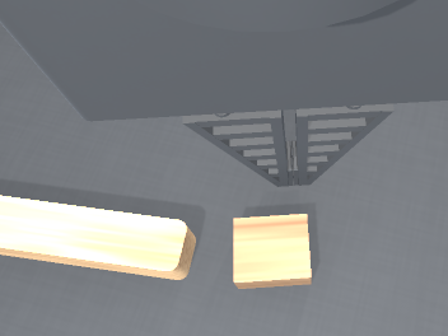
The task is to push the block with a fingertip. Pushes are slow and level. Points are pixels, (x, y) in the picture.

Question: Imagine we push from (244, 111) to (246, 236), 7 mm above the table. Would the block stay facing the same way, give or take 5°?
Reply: No.
